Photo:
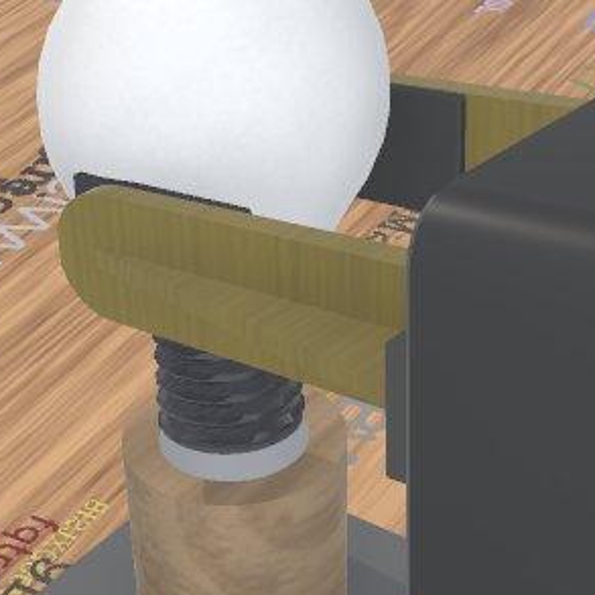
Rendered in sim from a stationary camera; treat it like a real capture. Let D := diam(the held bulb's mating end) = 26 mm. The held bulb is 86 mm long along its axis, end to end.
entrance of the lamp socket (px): (233, 435)
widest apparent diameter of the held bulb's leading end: 134 px
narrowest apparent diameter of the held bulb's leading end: 63 px
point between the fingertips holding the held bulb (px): (196, 178)
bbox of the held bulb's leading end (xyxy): [164, 390, 299, 454]
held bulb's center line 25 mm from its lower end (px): (223, 290)
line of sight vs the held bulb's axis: 62 degrees
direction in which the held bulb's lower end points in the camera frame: [0.10, 0.86, 0.50]
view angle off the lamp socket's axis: 54 degrees
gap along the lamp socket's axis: 10.8 mm
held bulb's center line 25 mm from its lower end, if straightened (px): (225, 299)
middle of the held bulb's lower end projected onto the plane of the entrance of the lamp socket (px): (234, 470)

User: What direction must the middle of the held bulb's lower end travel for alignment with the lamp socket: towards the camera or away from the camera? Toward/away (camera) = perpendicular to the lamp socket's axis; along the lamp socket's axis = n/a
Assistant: away

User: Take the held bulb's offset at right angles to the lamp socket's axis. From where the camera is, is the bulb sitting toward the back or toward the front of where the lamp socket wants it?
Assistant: front

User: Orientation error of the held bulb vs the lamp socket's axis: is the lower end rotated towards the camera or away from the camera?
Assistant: towards

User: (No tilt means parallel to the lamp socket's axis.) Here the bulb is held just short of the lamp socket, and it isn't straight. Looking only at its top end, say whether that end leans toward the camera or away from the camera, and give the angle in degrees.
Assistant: Away from the camera, 7°
